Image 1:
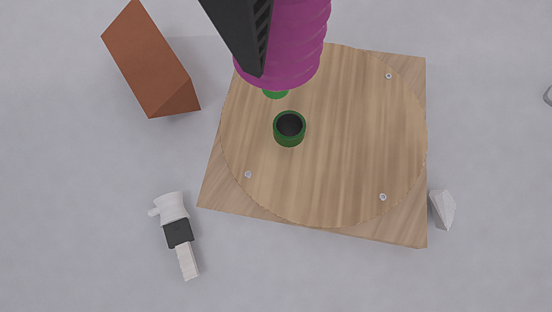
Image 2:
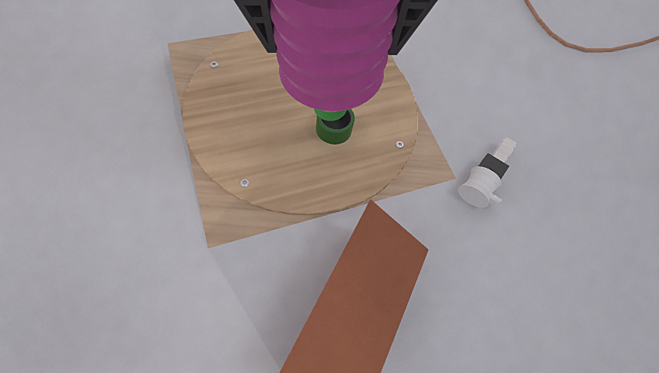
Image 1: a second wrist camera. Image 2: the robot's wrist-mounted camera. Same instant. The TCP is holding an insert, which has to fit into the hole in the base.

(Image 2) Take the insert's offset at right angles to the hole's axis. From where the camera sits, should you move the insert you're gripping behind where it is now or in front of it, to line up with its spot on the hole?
Behind
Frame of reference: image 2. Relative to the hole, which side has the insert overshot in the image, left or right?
Left
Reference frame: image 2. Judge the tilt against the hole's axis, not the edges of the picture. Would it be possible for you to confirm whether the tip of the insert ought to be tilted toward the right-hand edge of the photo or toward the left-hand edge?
It ought to be tilted toward the left-hand edge.
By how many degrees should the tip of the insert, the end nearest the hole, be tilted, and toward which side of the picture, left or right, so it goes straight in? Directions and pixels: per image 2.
4.0° to the left
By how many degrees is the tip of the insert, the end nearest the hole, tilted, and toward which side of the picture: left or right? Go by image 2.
4.0° to the right
